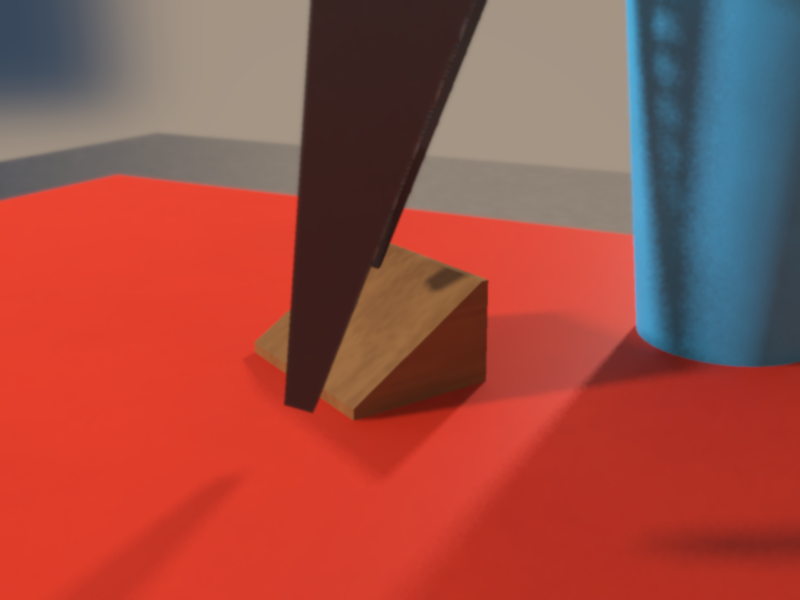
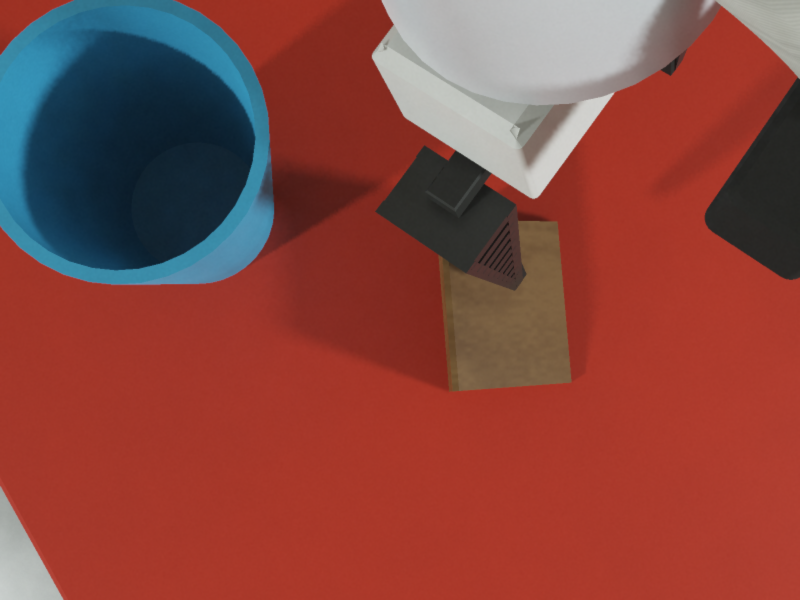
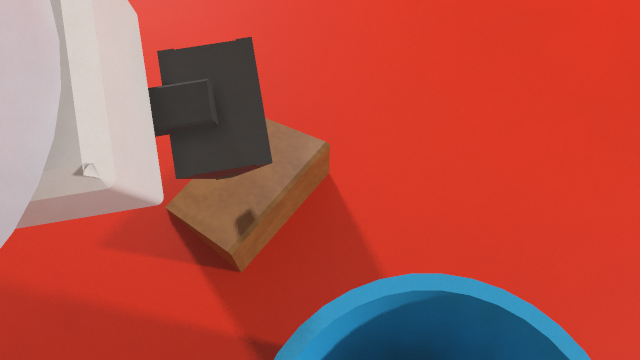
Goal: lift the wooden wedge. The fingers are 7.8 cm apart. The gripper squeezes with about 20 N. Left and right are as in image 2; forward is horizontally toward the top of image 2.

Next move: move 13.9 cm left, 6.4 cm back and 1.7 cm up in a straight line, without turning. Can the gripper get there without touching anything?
No
